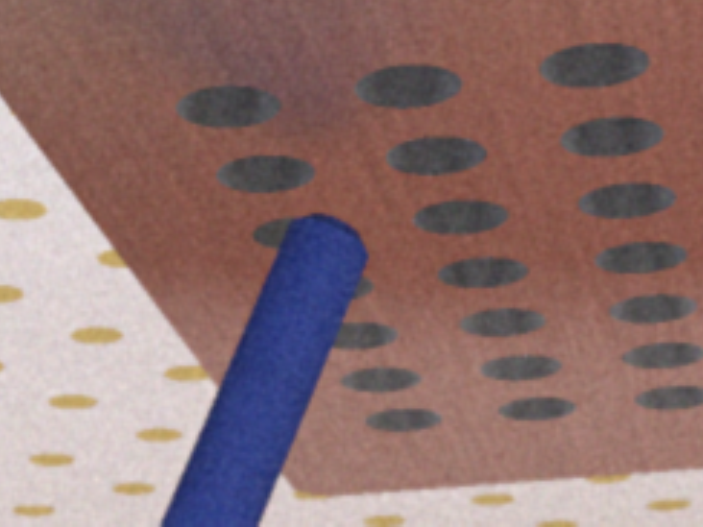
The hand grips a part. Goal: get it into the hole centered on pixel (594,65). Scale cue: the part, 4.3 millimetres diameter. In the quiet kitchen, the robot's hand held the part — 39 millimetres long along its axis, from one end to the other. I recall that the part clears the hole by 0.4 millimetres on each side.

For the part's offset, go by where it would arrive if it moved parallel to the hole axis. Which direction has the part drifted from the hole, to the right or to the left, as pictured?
It has drifted to the left.

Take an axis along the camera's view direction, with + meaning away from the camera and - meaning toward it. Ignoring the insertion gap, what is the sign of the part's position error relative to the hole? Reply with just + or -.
+

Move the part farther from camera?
No

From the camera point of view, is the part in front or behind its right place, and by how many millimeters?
Behind, 10.4 mm

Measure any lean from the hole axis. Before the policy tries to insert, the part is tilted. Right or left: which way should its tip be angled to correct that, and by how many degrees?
Left, 25 degrees
